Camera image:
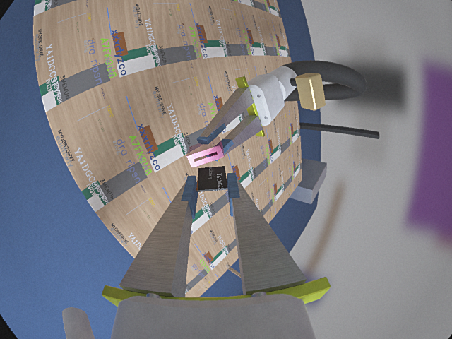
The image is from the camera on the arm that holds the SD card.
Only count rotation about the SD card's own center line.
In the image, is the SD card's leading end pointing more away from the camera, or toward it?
away
